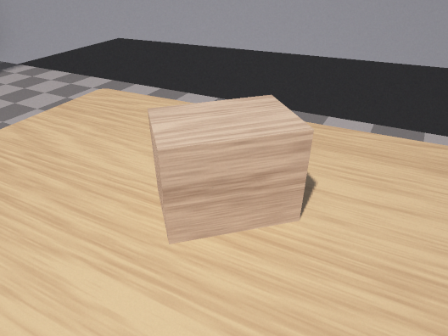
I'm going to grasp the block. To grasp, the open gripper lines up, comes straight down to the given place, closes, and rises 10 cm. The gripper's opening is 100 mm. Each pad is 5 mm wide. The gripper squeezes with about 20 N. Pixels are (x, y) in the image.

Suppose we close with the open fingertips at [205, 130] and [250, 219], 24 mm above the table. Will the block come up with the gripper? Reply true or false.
true
